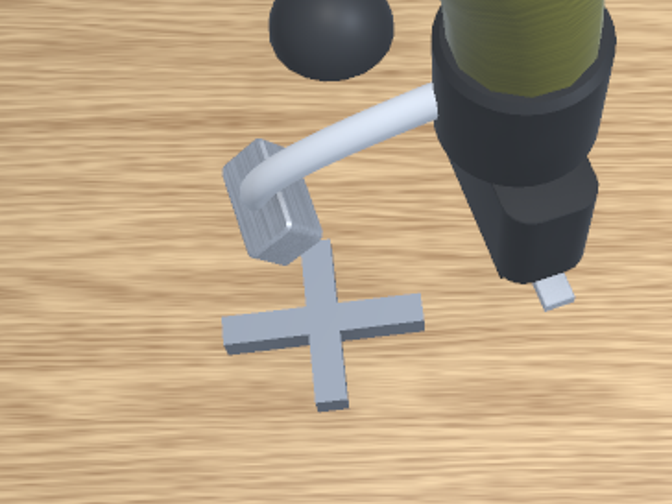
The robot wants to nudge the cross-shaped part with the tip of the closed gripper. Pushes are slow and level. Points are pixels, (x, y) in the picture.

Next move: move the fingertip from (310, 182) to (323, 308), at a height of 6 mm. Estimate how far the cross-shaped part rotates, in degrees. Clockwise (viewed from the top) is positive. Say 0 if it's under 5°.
0
